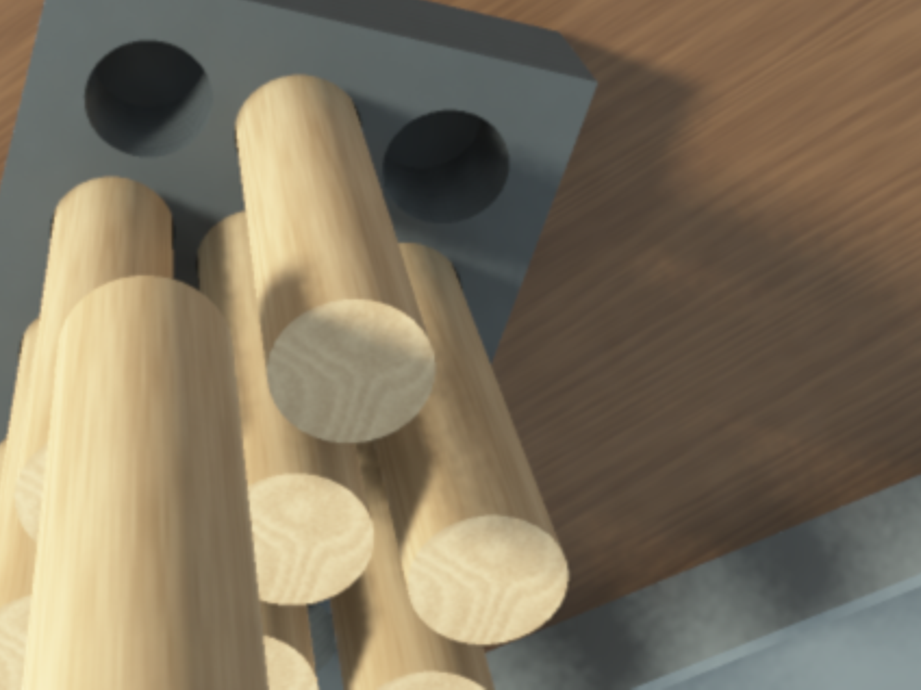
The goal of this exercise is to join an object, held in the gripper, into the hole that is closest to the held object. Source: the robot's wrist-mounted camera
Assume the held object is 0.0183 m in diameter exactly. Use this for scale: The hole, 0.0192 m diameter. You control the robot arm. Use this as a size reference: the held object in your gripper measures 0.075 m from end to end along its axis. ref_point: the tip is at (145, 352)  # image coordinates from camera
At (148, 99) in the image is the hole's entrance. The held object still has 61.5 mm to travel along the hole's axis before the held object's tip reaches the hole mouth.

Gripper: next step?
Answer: It's lined up and straight, so push it straight in.
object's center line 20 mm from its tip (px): (145, 486)
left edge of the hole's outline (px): (84, 98)
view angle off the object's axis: 35°
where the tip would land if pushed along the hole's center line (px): (149, 99)
